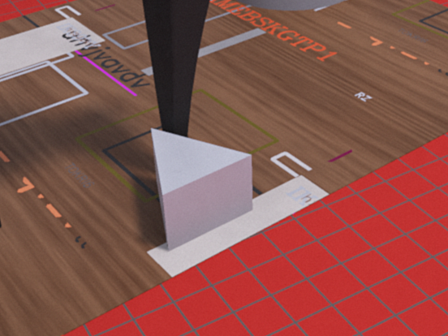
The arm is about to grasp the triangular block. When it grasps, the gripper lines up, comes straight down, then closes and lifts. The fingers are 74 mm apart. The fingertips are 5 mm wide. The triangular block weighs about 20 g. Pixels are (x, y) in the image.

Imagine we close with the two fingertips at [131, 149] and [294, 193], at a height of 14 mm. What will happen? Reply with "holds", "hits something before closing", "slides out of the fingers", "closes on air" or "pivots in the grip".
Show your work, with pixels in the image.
Way in: clear.
The fingers overlap it by 13 mm from their tips.
Width at the pads: 44 mm
Once gripped, the pads press on it head-on.
Weight: about 20 g
Center of mass: [190, 186], 12 mm horizontally from the middle of where it's gripped
The pads can hold that.
Answer: holds
